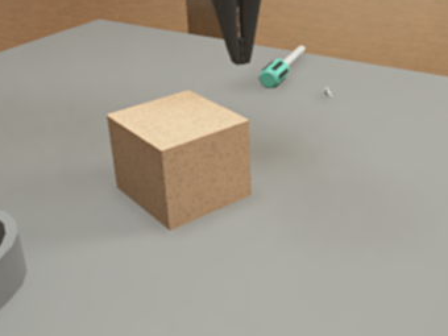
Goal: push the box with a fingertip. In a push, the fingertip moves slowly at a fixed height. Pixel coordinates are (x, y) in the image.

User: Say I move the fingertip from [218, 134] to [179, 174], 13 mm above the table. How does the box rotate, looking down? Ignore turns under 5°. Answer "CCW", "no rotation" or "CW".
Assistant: CCW
